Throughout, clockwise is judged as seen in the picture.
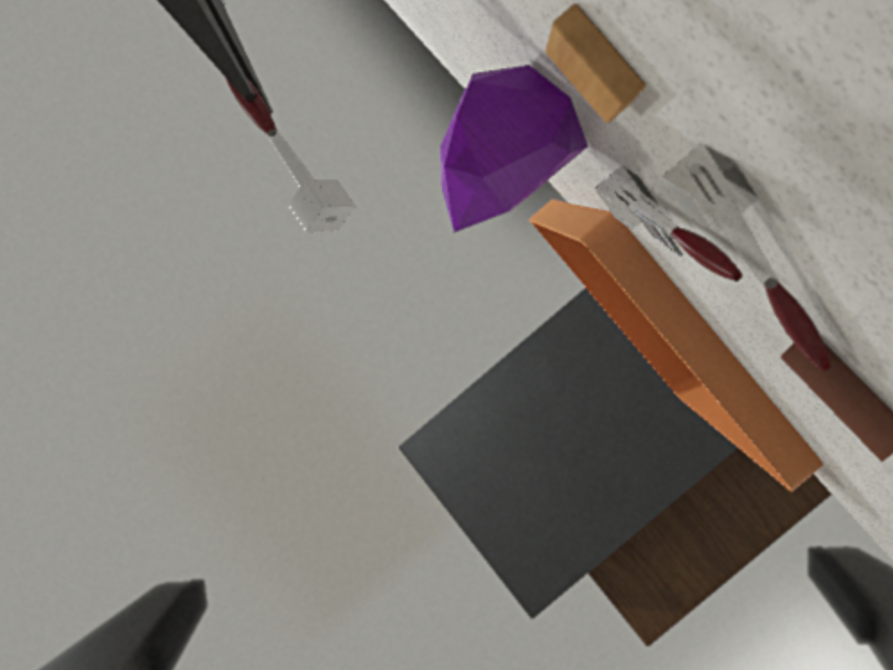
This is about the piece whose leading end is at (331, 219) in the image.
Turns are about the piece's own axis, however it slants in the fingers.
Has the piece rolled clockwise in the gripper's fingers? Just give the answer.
No
